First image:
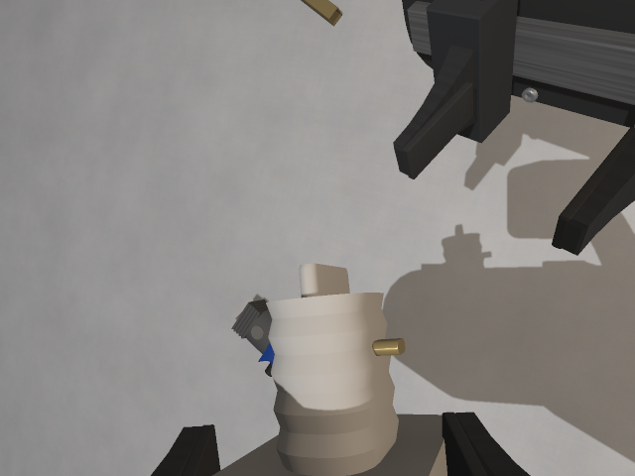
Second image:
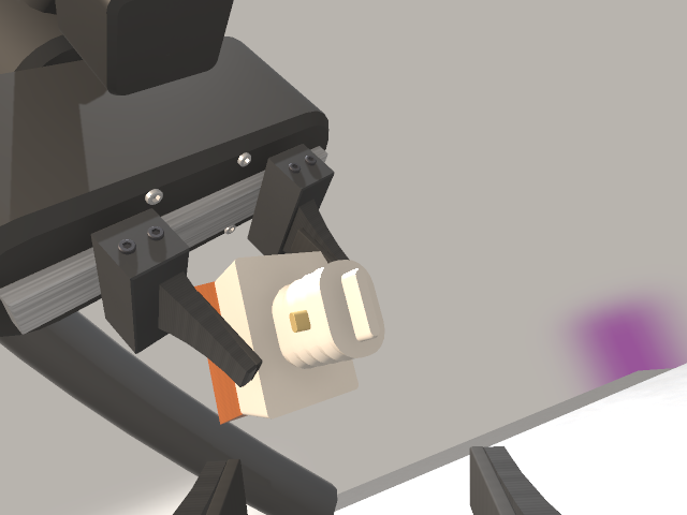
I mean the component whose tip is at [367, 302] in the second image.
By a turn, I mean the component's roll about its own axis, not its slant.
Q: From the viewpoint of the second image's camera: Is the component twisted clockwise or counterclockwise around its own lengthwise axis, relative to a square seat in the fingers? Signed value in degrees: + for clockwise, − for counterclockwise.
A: 24
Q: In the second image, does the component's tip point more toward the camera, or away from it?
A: Toward
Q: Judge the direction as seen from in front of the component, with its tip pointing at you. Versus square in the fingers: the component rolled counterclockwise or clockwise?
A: Clockwise
